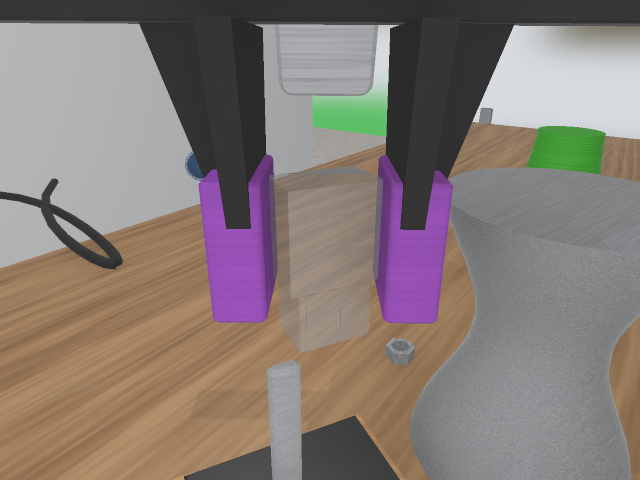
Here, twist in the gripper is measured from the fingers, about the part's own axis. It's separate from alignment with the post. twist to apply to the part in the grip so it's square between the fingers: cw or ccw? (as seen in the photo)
cw
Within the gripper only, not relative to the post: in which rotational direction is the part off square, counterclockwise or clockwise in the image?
Counterclockwise
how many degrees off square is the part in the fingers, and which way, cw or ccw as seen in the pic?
26° ccw
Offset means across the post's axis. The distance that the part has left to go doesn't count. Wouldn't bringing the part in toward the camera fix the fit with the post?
Yes
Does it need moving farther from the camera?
No.
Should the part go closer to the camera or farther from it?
Closer
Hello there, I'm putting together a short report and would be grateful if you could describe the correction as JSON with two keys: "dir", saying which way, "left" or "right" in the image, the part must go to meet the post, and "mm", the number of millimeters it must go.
{"dir": "left", "mm": 8.8}
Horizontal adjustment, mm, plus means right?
-8.8 mm
